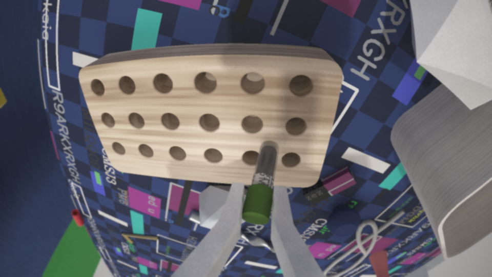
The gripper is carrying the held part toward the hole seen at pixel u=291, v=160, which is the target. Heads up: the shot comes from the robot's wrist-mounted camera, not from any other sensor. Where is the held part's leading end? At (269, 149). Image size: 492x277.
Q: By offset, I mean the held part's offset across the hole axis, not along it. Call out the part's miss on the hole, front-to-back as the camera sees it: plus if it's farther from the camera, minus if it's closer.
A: -10.3 mm

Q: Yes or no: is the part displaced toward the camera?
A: Yes

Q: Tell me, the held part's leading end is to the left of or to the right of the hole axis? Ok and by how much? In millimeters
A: Left, 10.6 mm

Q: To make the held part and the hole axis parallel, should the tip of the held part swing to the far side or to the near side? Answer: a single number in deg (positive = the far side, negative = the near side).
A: 8

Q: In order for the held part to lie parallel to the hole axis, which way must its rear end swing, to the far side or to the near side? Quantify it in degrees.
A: Near side, 8°

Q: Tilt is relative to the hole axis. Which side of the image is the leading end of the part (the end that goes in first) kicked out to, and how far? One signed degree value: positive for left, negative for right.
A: -8°

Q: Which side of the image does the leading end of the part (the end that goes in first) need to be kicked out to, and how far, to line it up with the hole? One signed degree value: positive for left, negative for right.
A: 8°
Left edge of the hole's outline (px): (281, 160)
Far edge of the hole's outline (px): (291, 167)
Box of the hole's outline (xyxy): [281, 153, 300, 167]
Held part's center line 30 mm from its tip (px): (258, 203)
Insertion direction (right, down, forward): [0.09, -0.58, 0.81]
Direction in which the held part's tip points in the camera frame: [0.22, -0.70, 0.69]
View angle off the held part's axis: 48°
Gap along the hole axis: 2.8 mm
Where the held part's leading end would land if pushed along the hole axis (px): (269, 145)
